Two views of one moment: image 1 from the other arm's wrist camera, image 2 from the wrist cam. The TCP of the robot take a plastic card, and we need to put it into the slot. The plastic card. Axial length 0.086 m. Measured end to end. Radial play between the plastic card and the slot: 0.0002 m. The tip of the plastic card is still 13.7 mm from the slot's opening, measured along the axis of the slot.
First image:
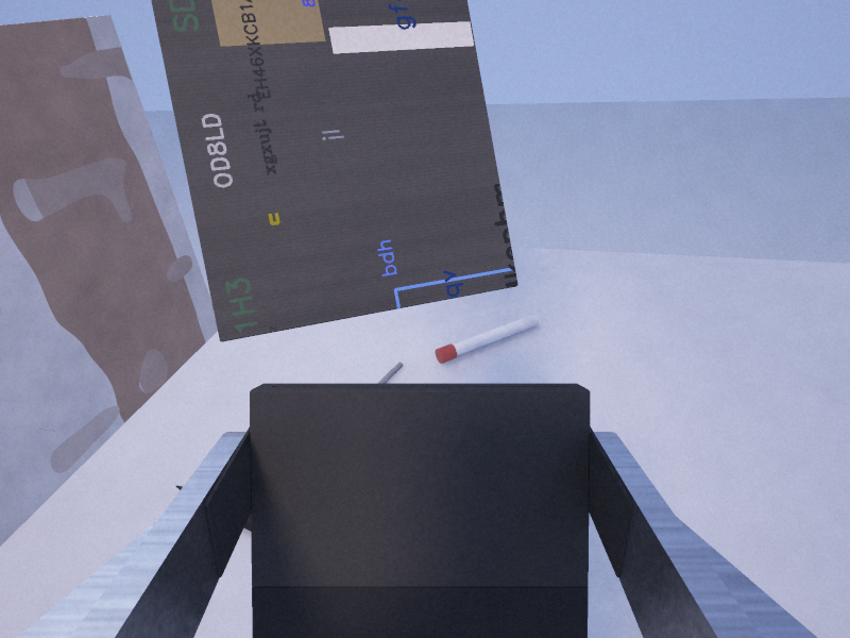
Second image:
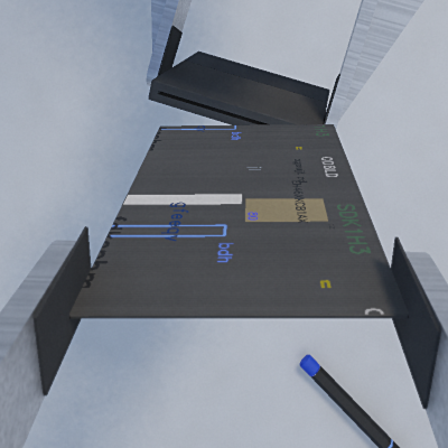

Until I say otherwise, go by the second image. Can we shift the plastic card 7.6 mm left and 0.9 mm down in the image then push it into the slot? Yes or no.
No. Swing the plastic card's back end 10° left and 2° up in the image, pivoting on its leading end. Roll it 15° clockwise, as seen from its back end. Then make that move, and push it straight in.
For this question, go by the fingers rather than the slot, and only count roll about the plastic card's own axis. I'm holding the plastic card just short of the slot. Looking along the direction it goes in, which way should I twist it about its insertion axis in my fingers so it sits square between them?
Clockwise
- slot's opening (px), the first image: (420, 386)
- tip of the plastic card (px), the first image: (380, 312)
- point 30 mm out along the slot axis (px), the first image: (420, 222)
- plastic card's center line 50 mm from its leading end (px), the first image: (326, 30)
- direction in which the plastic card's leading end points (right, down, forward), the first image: [0.18, 0.98, 0.04]
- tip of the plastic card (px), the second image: (246, 126)
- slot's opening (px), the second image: (232, 115)
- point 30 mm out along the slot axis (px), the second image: (209, 145)
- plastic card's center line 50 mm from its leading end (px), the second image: (243, 205)
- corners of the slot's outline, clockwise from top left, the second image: (160, 91), (307, 136), (306, 139), (160, 94)
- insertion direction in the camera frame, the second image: [0.19, -0.28, 0.94]
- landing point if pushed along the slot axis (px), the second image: (254, 113)
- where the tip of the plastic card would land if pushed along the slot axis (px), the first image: (380, 388)
